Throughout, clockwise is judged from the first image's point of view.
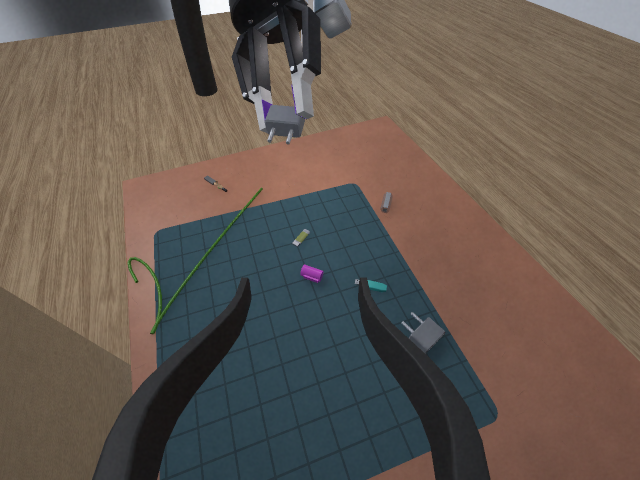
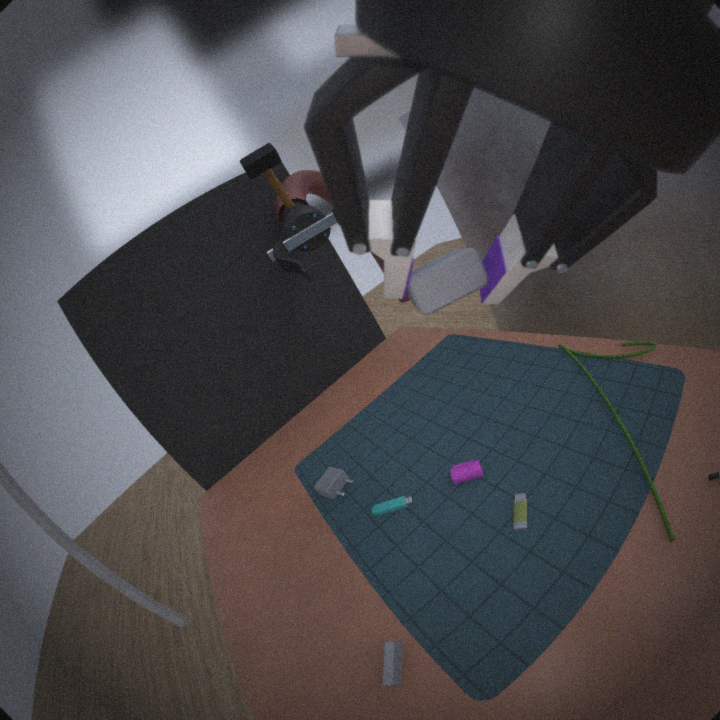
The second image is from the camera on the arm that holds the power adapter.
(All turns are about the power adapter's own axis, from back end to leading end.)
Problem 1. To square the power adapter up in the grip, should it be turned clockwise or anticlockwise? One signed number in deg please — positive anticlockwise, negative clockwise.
30
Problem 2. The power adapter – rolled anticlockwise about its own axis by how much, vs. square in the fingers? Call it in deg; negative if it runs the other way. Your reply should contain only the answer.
-30
